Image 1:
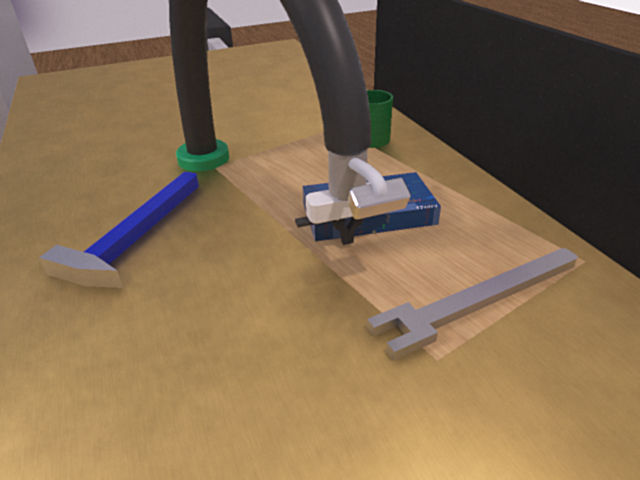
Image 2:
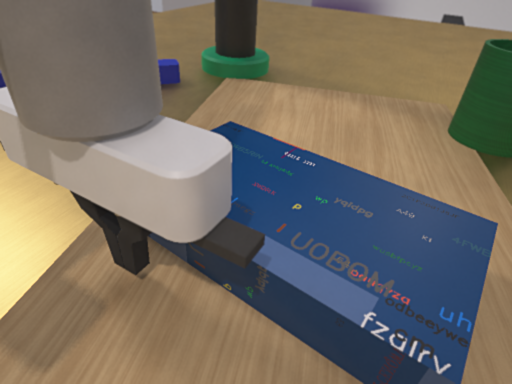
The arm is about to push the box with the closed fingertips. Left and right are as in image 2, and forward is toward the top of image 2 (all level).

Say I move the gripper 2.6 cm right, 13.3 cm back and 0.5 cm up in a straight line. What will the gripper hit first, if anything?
Nothing
